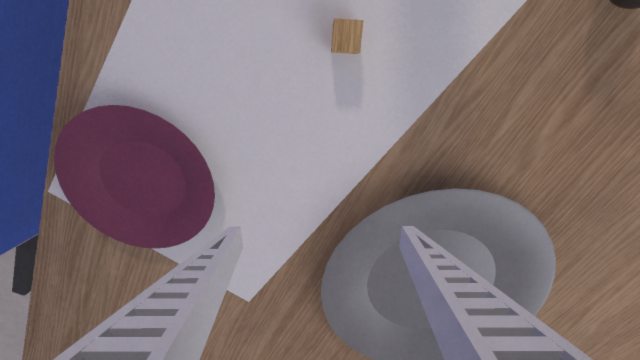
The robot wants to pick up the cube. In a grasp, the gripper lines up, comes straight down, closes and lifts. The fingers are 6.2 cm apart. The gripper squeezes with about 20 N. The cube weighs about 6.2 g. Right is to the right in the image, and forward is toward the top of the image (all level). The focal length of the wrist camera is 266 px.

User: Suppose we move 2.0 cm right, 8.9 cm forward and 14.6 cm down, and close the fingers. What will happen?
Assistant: It's held firmly, and lifts cleanly.
